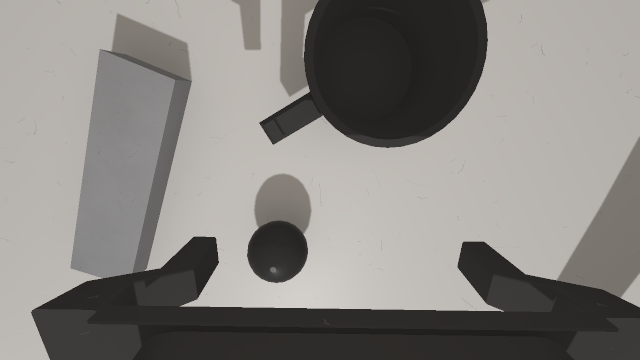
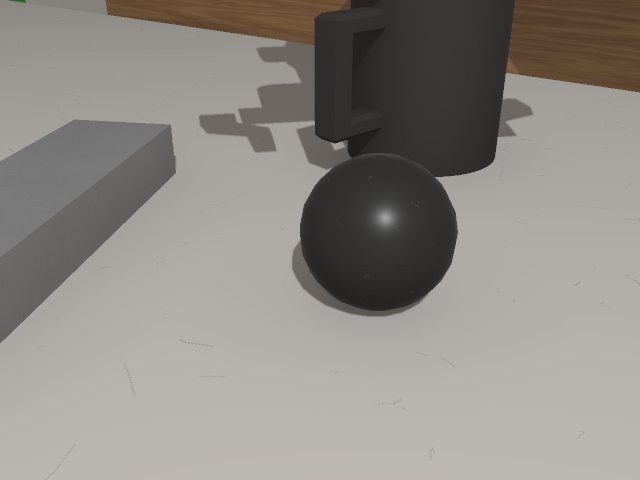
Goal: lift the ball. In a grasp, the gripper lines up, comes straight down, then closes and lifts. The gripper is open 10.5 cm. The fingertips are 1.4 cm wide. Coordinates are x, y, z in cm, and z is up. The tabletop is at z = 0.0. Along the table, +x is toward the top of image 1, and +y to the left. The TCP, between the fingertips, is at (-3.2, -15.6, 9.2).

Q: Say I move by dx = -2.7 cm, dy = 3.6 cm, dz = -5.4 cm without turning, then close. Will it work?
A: No.

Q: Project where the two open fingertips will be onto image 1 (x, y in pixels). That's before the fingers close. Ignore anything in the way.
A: (197, 239) and (356, 242)

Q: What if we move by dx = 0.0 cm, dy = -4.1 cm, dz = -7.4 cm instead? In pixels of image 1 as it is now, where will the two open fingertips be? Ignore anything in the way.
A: (315, 190) and (465, 193)

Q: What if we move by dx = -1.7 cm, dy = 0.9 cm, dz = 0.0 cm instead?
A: (203, 283) and (434, 287)

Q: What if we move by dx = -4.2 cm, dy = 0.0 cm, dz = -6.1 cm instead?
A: (256, 253) and (406, 255)

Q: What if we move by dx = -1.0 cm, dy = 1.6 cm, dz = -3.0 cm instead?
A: (210, 235) and (400, 238)

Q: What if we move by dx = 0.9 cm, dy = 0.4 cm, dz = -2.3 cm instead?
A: (223, 208) and (431, 212)

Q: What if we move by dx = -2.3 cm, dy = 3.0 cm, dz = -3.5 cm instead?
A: (192, 250) and (372, 253)

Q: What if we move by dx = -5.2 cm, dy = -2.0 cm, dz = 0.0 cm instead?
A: (271, 342) and (482, 345)

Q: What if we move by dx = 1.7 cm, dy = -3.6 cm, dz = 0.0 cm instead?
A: (300, 214) and (553, 219)
